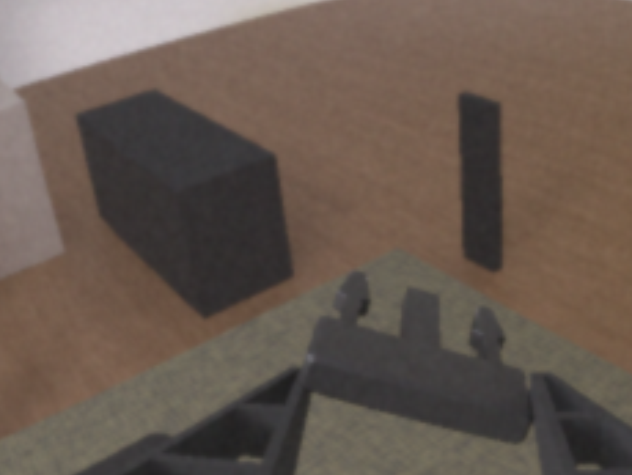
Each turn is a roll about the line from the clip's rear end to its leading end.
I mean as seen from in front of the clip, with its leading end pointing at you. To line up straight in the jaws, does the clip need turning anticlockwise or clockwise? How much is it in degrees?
15 degrees clockwise
